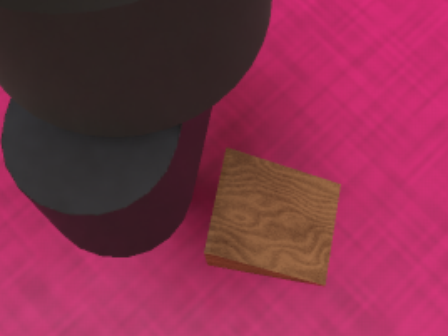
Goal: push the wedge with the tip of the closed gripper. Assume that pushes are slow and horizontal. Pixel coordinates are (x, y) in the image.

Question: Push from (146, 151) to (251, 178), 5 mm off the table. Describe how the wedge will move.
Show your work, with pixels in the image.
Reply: In the image, it goes mostly right.
The center of mass is at (260, 217).
The push's line passes above the center of mass.
Pushing right, above the center of mass, turns it clockwise.
Answer: It slides, and turns clockwise by about 20° (seen from above).
